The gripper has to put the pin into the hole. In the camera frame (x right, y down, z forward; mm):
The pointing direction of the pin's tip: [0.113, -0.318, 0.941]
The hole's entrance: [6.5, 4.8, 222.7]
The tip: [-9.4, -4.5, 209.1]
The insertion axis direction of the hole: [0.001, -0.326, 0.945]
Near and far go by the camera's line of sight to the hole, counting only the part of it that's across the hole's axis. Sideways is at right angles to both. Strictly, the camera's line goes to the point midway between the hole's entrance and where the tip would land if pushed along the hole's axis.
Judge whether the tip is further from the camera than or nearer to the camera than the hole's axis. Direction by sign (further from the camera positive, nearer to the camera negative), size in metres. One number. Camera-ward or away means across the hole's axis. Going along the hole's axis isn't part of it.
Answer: -0.0129
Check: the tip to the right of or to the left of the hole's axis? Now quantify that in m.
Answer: 0.0161 m left
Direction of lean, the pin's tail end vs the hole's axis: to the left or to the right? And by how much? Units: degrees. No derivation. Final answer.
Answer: 6 deg left
